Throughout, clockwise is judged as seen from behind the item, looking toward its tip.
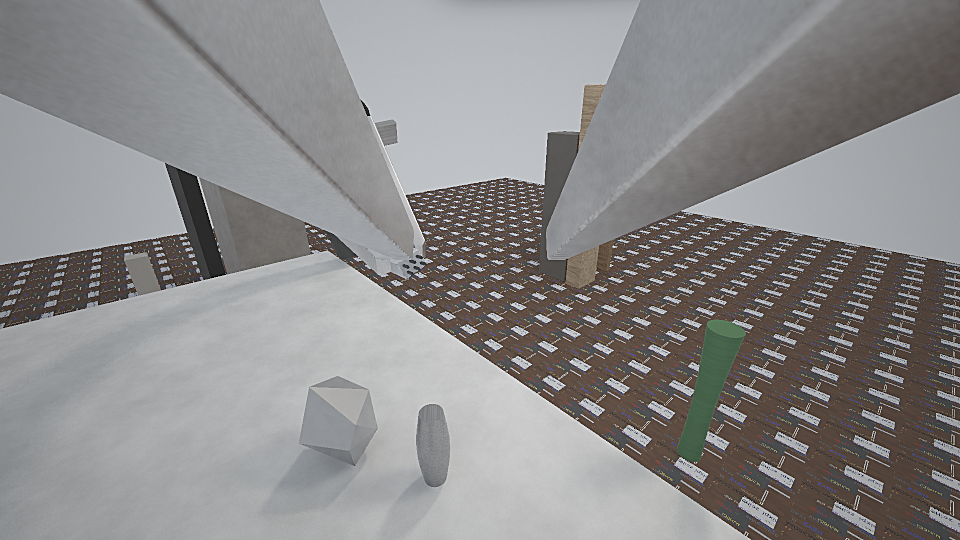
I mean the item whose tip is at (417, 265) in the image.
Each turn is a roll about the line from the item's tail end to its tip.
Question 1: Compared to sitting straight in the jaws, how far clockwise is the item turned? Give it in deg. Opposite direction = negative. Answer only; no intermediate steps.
15
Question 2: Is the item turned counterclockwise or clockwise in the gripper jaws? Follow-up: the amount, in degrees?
Clockwise, 15°
